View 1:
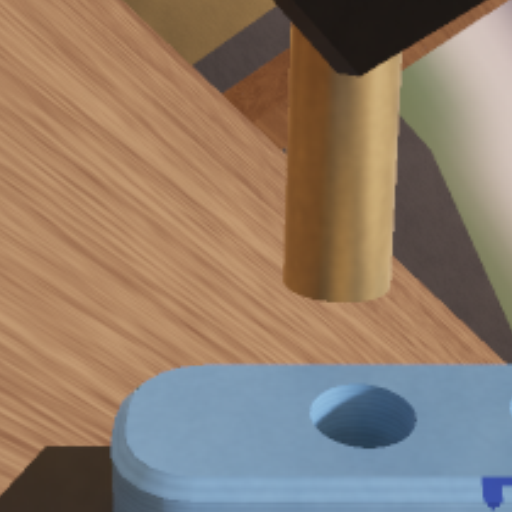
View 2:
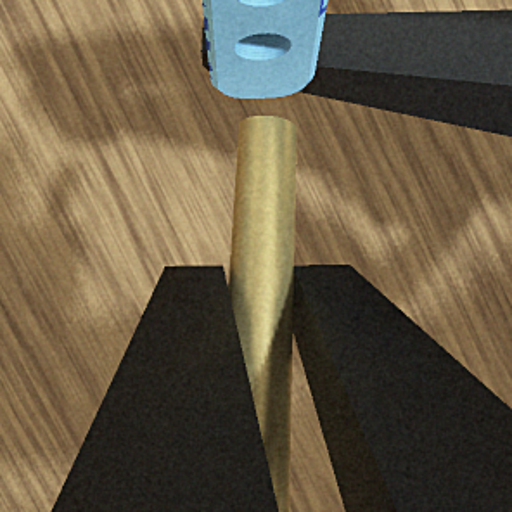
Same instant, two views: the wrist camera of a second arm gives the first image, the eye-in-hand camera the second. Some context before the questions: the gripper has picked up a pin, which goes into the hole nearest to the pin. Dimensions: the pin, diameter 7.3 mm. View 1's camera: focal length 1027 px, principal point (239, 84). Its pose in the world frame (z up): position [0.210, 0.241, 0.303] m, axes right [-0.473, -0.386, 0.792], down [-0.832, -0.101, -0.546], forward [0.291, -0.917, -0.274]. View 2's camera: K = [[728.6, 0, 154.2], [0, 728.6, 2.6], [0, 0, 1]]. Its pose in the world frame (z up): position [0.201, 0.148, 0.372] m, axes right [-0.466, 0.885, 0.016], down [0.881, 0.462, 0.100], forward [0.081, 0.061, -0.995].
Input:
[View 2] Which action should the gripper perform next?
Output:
Swing the pin's rear end 7° right, pivoting on its tip. Shift the pin 2.1 mm to the near side. Then guide it straight in.
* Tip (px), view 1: (336, 282)
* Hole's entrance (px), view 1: (363, 414)
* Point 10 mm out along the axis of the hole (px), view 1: (368, 288)
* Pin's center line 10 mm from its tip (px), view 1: (342, 139)
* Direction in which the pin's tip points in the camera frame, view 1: [-0.02, 0.98, 0.18]
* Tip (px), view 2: (267, 127)
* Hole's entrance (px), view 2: (262, 47)
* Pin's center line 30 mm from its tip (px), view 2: (256, 392)
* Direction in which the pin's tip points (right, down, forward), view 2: [0.12, -0.84, 0.52]
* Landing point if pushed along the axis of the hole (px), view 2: (260, 54)
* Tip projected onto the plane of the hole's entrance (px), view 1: (332, 412)
